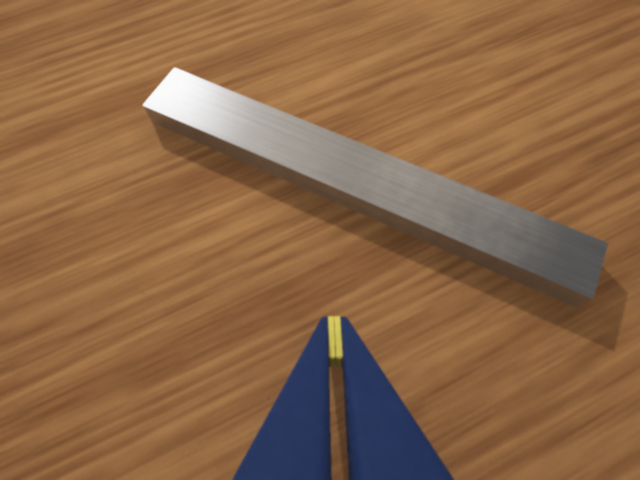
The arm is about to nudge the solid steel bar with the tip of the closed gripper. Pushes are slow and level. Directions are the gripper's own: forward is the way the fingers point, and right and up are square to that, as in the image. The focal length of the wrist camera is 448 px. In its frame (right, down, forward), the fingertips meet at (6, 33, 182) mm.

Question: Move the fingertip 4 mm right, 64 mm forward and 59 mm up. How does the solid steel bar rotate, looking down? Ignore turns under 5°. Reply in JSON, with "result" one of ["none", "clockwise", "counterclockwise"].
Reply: {"result": "clockwise"}

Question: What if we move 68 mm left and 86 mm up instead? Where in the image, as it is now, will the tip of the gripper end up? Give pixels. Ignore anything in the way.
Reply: (130, 101)
